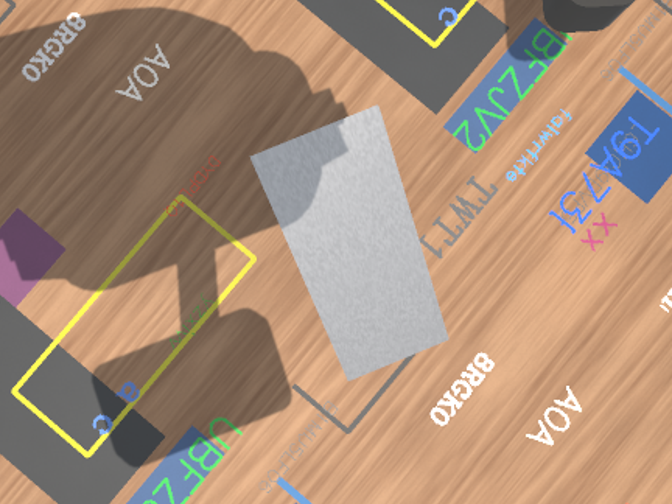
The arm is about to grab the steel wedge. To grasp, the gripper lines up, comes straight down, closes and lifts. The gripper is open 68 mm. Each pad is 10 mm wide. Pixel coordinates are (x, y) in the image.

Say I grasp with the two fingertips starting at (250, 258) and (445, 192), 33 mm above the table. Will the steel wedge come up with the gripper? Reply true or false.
true
